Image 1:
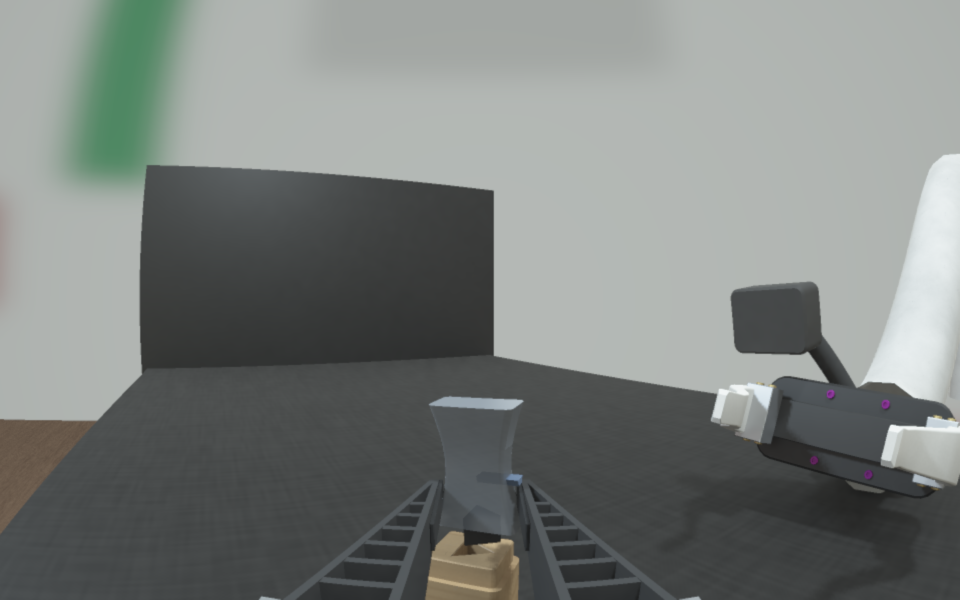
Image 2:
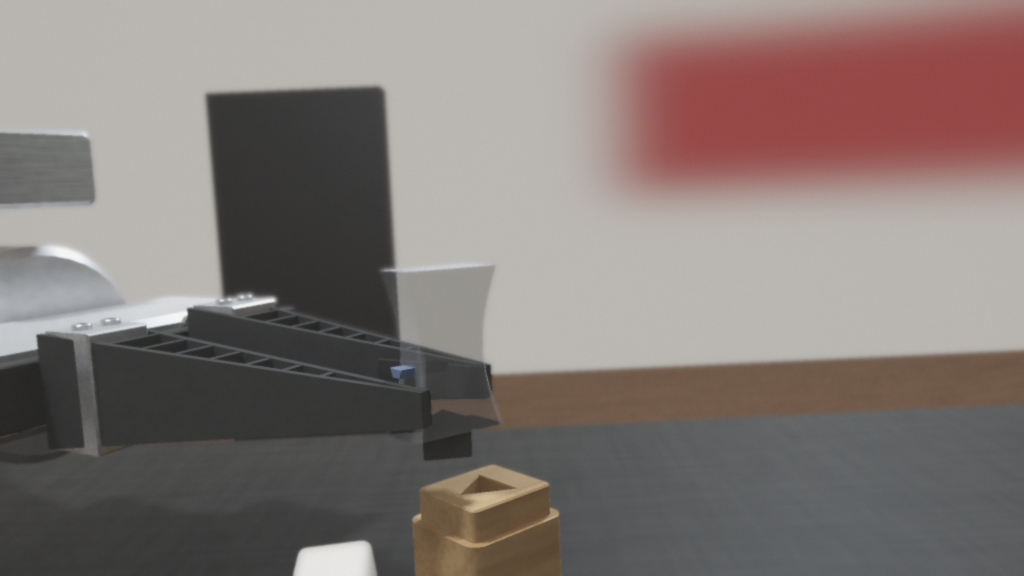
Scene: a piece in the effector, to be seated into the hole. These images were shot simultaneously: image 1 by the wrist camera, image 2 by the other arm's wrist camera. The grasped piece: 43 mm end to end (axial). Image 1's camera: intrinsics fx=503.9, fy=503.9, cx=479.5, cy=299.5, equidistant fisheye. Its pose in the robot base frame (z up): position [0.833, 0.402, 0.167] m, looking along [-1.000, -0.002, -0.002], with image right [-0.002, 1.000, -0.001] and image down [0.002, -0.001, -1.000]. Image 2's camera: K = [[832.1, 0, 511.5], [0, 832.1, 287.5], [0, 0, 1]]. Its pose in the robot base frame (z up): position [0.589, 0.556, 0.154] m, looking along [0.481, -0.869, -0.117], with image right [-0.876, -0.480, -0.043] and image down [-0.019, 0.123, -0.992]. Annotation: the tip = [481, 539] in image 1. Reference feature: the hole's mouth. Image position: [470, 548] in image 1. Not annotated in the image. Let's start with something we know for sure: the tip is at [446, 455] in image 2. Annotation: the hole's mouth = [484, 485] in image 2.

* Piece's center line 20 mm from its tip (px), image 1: [478, 479]
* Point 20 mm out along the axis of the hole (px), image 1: [470, 492]
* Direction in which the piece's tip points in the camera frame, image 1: [0.03, 1.00, 0.01]
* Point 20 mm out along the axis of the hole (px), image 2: [480, 400]
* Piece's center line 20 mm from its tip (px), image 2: [443, 369]
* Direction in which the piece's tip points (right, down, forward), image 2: [0.03, 1.00, 0.09]
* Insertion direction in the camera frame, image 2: [0.04, 0.99, 0.12]
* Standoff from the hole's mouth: 0.0073 m
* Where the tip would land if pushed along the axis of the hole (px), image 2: [448, 486]
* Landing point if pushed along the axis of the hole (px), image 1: [481, 560]

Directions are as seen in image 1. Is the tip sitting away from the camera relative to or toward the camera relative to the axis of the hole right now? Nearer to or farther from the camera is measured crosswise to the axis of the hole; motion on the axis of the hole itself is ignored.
Toward

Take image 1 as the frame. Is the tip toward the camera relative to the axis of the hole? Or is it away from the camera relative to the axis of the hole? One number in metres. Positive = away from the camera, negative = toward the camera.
-0.0077

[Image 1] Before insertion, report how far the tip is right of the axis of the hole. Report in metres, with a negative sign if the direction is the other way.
0.0032

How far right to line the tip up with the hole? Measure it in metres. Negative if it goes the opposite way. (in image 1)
-0.0032

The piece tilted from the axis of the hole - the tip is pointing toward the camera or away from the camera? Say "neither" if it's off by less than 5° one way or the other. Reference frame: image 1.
neither

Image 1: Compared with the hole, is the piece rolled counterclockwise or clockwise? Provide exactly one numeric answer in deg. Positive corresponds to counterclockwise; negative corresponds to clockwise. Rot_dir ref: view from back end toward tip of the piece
-2
